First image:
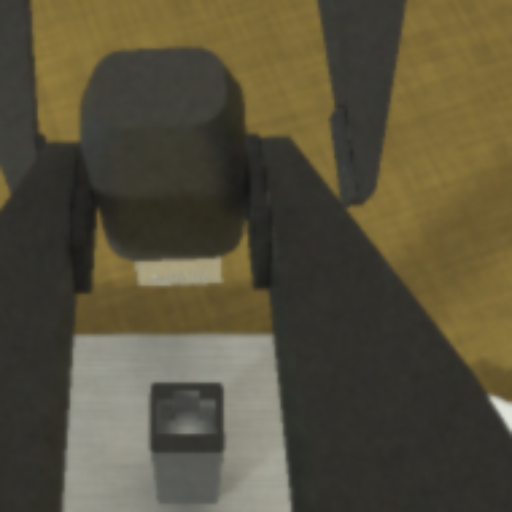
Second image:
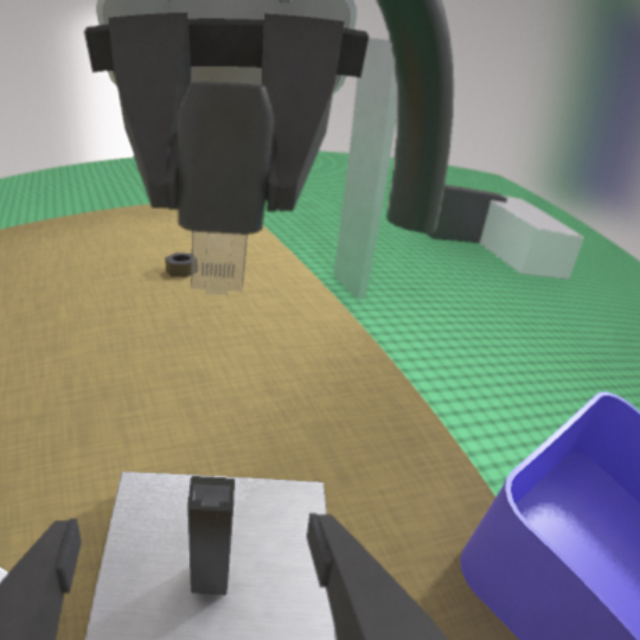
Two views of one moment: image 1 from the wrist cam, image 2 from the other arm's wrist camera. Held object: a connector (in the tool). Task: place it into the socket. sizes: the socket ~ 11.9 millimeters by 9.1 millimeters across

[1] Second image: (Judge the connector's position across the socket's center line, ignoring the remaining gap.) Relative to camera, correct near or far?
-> Far
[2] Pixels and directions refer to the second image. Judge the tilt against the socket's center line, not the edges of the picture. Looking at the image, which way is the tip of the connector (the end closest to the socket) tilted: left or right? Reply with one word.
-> left
